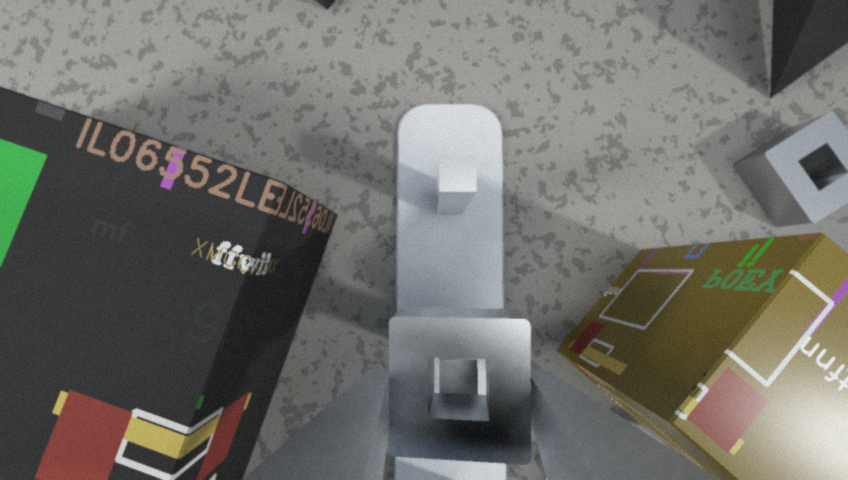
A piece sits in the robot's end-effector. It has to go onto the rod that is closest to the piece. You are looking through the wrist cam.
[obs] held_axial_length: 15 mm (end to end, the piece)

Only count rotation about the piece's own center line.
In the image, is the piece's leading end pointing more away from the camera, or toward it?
Away
